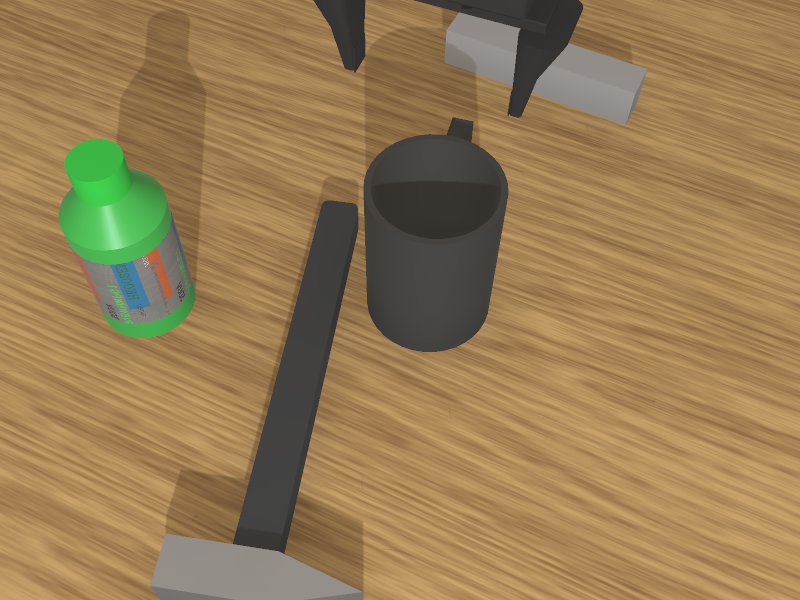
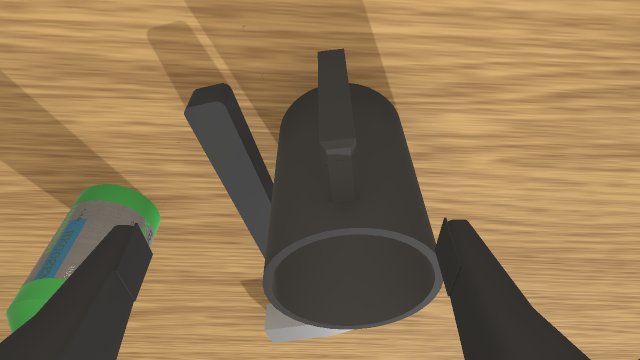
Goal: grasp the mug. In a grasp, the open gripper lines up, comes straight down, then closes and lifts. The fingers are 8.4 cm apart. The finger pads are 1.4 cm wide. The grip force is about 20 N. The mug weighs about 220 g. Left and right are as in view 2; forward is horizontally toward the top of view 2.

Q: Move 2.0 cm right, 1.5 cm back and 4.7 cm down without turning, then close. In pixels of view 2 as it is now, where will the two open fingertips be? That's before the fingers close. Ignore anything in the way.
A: (243, 169) and (452, 165)

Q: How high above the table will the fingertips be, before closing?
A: 7.0 cm

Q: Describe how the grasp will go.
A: It's held firmly, and lifts cleanly.
